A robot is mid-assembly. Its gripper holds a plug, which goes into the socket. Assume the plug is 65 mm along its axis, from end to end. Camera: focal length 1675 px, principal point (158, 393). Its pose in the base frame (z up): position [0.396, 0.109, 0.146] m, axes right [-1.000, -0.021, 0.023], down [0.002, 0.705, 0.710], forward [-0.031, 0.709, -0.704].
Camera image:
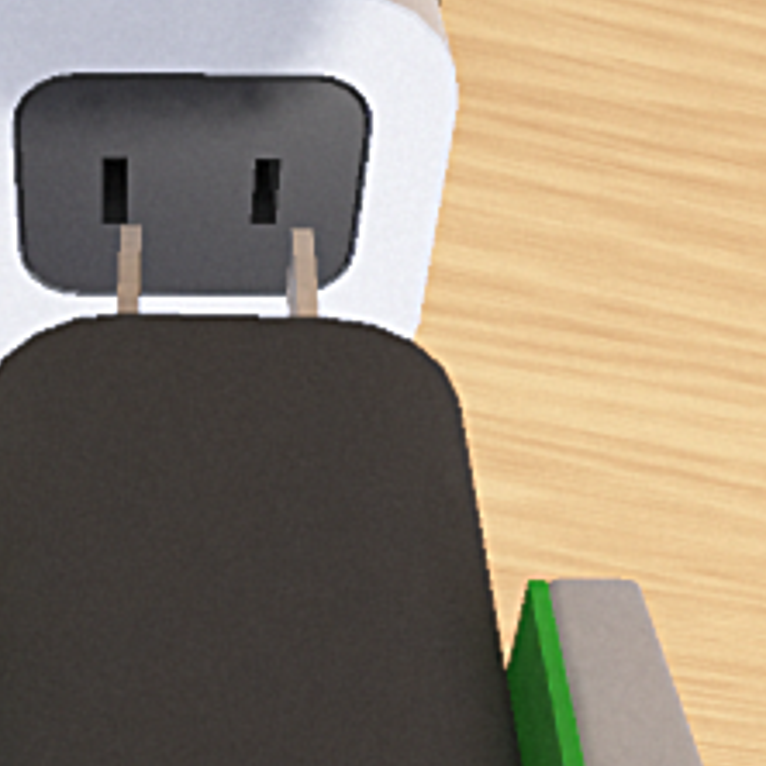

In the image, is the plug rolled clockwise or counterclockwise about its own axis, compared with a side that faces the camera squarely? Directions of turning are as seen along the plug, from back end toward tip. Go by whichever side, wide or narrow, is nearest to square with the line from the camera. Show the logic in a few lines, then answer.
Across its tip, its midline runs from (121, 256) to (309, 260)
Square to the camera, that would run from (121, 259) to (309, 256)
So it's rolled about 3° clockwise
Final answer: Clockwise
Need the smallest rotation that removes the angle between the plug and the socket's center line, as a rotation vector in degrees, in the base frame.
[-2, -2, 0]
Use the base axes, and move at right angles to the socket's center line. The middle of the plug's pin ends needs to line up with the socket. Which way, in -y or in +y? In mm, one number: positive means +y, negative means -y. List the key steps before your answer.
Move right ≈ -1.6 mm, along [-1.00, -0.09, 0.00]
Move away from the camera ≈ 5.0 mm, along [-0.09, 1.00, 0.00]
y: -1.6 × -0.09 + 5.0 × 1.0 = 5.1 mm
Final answer: 5.1
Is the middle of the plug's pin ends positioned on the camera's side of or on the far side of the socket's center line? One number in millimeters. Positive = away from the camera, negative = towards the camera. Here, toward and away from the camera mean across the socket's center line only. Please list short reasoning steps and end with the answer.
Tip at (215, 258), socket at (190, 191)
Gap along the axis ≈ 14.6 mm
Pushed straight in, it lands at (206, 141)
Its miss has a component of 48.2 px towards the camera
Scale that way ≈ 9.64 px/mm
Offset = 48.2 / 9.64 = 5.0 mm
Final answer: -5.0
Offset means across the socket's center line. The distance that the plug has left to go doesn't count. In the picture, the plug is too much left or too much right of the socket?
Too much right
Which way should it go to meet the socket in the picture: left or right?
Left
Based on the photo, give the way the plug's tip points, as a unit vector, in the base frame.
[-0.04, 0.04, -1.00]
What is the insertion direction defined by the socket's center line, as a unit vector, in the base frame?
[0.00, 0.00, -1.00]
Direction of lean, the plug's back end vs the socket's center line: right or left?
Left
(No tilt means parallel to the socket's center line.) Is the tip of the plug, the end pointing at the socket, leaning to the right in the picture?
Yes
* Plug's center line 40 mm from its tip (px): (221, 684)
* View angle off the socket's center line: 38 degrees
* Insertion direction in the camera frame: [-0.02, -0.71, 0.70]
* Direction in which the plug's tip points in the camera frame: [0.02, -0.68, 0.73]
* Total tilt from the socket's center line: 3 degrees
